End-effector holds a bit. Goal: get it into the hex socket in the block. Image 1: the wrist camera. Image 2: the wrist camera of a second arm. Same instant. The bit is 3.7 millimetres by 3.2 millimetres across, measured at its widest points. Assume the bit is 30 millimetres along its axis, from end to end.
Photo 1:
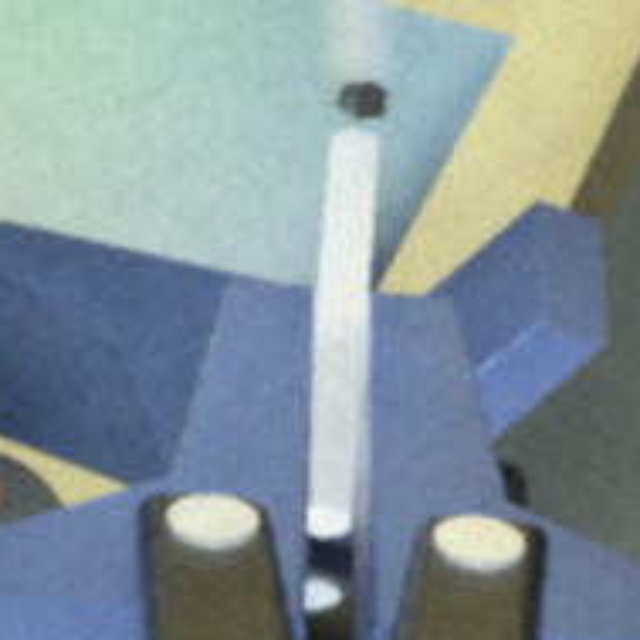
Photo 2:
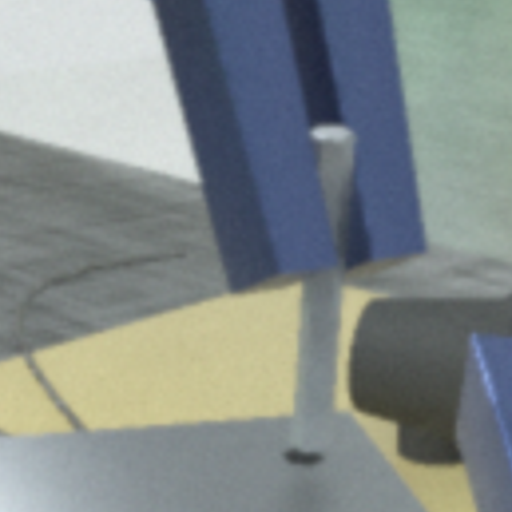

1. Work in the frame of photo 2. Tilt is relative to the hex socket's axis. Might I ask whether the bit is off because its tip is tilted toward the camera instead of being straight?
No
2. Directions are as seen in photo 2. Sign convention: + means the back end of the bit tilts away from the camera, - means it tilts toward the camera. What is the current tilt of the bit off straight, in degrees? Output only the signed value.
-3
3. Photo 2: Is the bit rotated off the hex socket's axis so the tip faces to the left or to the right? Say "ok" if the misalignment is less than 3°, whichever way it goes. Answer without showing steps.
ok
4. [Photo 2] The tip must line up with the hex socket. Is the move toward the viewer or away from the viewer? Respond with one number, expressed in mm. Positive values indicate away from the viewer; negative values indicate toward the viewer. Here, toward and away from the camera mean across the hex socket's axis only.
2.0
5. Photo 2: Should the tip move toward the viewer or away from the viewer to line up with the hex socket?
away
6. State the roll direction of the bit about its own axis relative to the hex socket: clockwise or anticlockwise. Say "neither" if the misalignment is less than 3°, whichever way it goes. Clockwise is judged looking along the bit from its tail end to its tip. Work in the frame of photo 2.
anticlockwise
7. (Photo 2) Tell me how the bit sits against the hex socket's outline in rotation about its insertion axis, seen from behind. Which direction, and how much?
Counterclockwise, 13 degrees
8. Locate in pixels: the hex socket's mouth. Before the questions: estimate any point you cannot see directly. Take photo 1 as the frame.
[364, 100]
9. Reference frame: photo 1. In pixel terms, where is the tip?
[354, 142]
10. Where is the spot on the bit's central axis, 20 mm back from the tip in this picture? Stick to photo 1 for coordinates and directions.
[334, 388]
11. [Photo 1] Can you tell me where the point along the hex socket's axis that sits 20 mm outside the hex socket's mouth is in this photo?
[351, 334]
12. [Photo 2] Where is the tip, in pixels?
[311, 445]
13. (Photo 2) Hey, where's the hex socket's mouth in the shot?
[304, 456]
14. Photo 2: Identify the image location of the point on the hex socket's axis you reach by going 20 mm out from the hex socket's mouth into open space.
[313, 252]
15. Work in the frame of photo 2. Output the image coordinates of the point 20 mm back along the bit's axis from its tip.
[325, 241]
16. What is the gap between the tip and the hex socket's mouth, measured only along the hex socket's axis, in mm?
2.1
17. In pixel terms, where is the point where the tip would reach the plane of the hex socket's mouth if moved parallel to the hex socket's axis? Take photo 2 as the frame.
[310, 466]
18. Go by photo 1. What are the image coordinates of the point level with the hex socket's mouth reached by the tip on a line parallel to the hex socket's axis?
[355, 119]
